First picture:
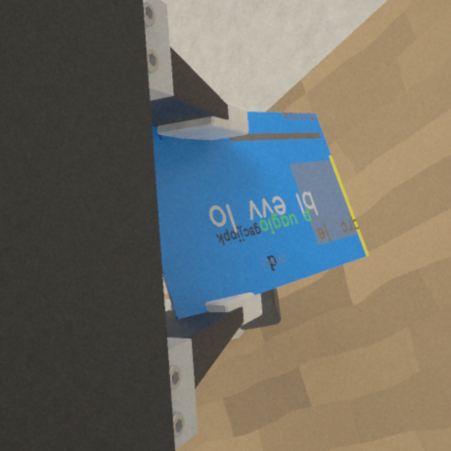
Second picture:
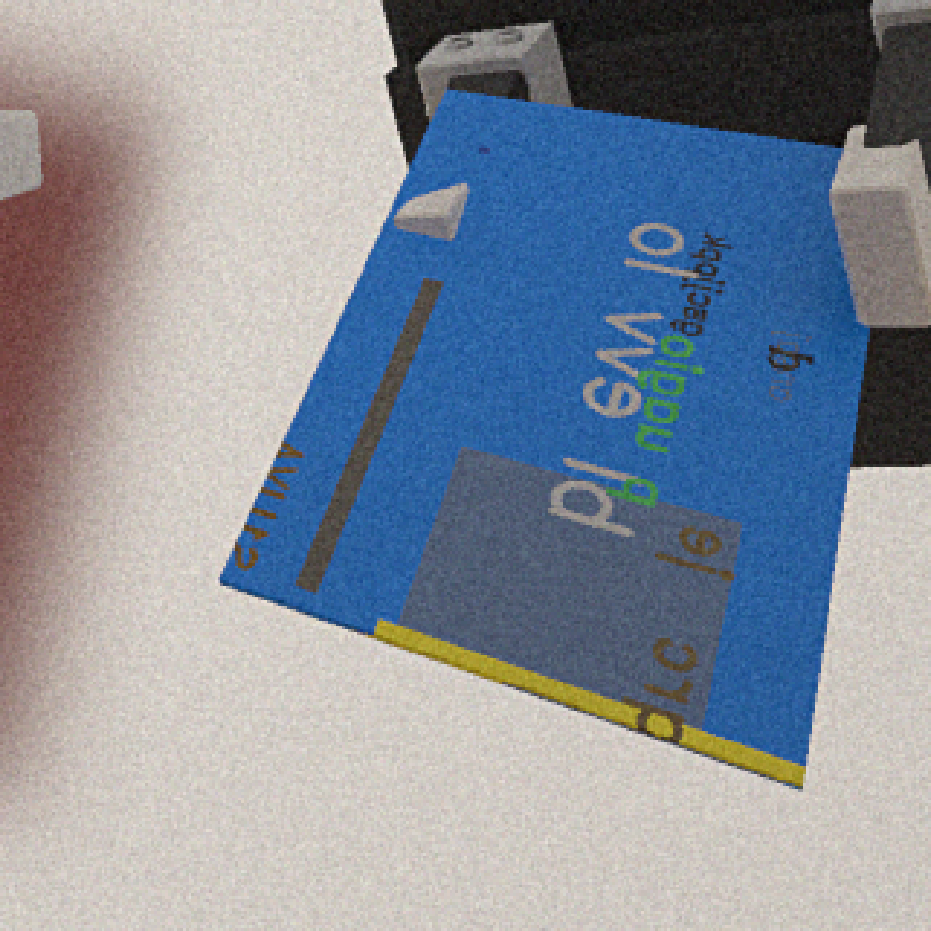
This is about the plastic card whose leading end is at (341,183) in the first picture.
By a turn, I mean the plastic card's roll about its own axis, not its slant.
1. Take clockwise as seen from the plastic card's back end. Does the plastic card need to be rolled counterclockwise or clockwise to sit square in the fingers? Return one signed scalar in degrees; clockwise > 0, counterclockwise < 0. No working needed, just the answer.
+16
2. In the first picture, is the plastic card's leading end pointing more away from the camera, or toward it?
Away
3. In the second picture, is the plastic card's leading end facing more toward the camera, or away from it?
Toward
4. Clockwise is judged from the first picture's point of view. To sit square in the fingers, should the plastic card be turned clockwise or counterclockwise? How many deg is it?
16 deg clockwise
